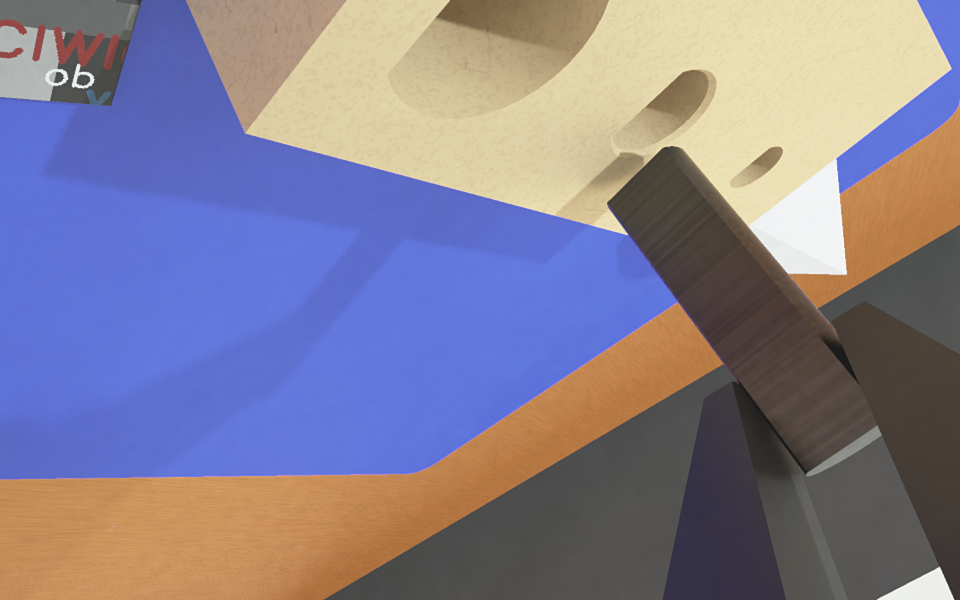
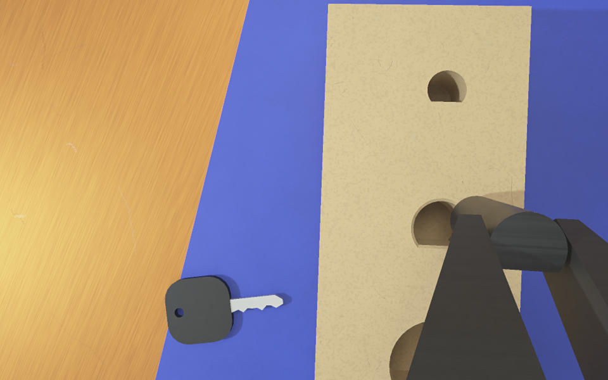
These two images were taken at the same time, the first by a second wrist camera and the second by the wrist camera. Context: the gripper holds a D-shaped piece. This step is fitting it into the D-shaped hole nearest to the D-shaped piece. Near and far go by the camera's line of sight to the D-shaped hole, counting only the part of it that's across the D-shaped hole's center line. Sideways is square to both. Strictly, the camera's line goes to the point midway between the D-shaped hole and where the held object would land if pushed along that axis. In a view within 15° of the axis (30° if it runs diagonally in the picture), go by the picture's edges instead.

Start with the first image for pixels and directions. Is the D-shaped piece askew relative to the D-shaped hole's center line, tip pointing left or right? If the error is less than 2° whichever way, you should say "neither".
left
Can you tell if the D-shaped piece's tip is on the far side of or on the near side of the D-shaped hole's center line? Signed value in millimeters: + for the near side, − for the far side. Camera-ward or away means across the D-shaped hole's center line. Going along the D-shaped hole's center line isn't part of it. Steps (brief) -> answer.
The first image: tip at x=647, y=181, D-shaped hole at x=663, y=115
The second image: tip at x=476, y=220, D-shaped hole at x=441, y=228
Let g be the gap along the axis, d the offset away from the first image's camera, and s the offset to the right in the first image
s ≈ -8.8 mm
In the first image it looks 7.5 mm out along the axis: 0.89 g + 0.46 d + 0.02 s = 7.5
In the second image it looks -6.4 mm across the axis (down is positive): -1.0 d + 0.1 s = -6.4
Solving: g = 5.8 mm, d = 5.5 mm
So: -5.5
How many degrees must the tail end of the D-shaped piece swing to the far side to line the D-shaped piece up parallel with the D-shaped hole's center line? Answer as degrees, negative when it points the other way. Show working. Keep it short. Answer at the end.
If it were straight, the D-shaped piece would be seen about 66° from end-on
It's seen about 62° from end-on
Its tail end leans 66 - 62 = 4° to the near side, so its tip points to the far side
So: +4
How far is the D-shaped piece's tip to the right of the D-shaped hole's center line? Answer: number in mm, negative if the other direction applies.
-8.8
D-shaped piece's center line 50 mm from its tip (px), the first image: x=828, y=411
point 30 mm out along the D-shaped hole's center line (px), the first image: x=764, y=251
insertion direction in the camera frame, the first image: [-0.44, -0.81, 0.40]
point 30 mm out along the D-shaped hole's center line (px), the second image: x=463, y=237
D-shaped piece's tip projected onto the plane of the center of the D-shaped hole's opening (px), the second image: x=471, y=219
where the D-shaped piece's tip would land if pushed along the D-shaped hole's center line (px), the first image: x=630, y=157
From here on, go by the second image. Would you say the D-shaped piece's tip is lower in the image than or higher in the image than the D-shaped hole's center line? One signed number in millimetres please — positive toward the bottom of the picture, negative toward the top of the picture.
-3.1
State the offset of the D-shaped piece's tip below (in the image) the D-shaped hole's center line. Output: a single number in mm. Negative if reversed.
-3.1
